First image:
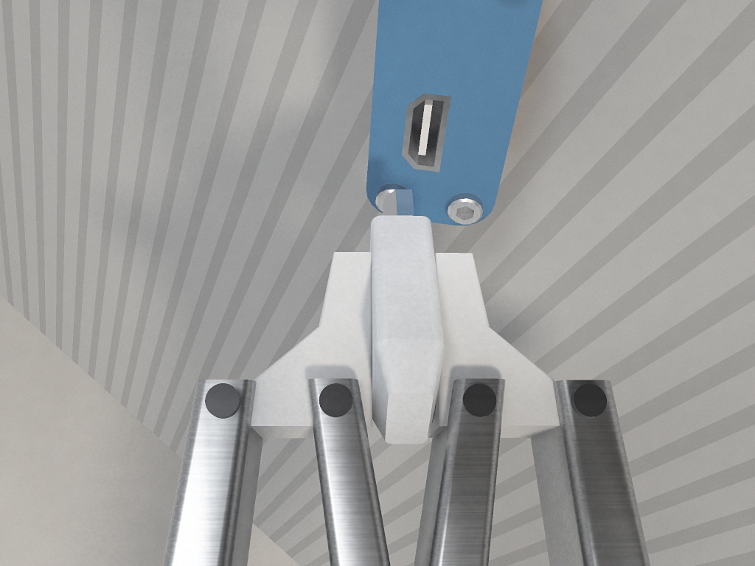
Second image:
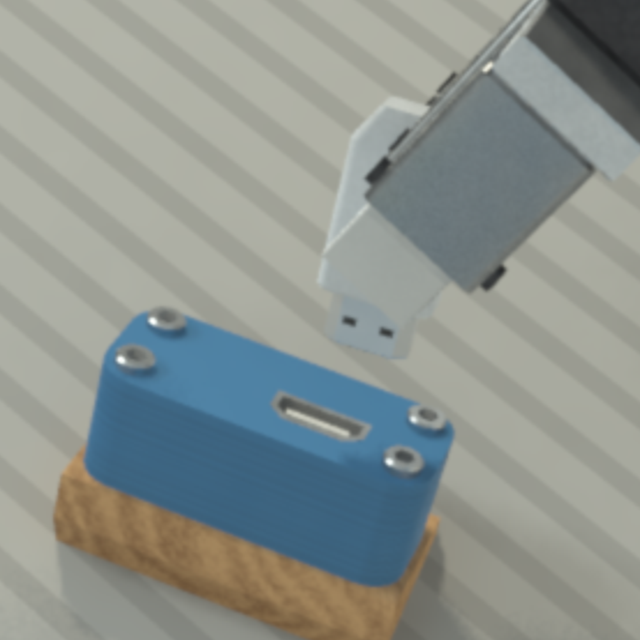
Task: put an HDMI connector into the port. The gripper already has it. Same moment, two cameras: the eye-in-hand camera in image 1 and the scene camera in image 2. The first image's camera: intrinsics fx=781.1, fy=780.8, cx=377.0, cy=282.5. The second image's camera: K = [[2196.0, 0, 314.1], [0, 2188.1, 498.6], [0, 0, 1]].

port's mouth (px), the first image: [424, 133]
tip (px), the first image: [395, 220]
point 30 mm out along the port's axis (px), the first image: [409, 252]
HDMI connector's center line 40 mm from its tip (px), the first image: [408, 419]
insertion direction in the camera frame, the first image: [0.12, -0.74, 0.66]
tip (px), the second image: [365, 345]
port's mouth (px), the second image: [318, 418]
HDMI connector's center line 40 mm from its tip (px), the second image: [423, 111]
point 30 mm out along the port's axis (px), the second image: [360, 268]
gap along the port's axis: 19 mm
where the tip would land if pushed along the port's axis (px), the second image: [339, 437]
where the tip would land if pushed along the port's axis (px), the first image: [406, 151]

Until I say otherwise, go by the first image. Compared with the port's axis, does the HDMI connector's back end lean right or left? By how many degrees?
right, 8°

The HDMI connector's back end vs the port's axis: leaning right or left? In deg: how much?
right, 8°

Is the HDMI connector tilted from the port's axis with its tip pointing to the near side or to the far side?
far side

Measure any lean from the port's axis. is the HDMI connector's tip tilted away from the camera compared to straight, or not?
yes

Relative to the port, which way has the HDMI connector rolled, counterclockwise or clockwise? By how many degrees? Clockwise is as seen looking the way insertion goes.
counterclockwise, 2°

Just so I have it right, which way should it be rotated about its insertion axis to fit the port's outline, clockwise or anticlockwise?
Clockwise

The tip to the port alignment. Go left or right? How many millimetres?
right, 3 mm

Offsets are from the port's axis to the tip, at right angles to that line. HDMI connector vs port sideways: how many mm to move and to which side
3 mm, right

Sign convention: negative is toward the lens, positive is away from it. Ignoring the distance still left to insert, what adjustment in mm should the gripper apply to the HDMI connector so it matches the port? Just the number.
-5

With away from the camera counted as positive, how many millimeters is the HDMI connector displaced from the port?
5 mm

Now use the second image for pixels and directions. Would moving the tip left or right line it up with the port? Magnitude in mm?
left, 4 mm
